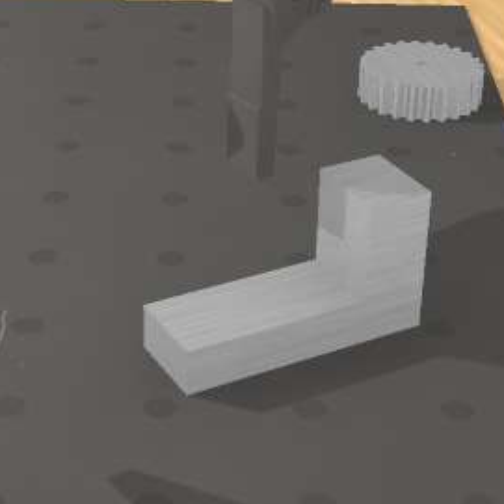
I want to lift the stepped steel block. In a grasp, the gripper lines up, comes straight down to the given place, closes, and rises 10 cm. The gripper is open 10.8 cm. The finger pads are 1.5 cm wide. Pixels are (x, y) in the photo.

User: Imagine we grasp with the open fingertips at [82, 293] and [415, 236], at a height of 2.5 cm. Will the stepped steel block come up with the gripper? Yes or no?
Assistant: Yes
